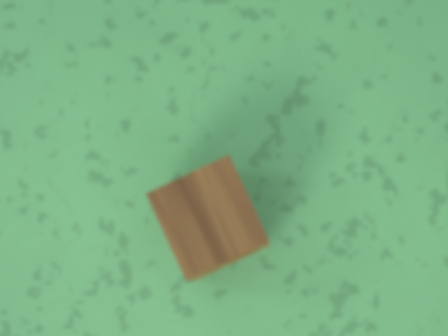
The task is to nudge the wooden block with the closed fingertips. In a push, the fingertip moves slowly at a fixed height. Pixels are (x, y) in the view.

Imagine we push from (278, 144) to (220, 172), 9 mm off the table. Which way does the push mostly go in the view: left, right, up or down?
left

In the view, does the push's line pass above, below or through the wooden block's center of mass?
Above it

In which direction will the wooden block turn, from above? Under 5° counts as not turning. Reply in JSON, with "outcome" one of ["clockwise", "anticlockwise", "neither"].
{"outcome": "anticlockwise"}
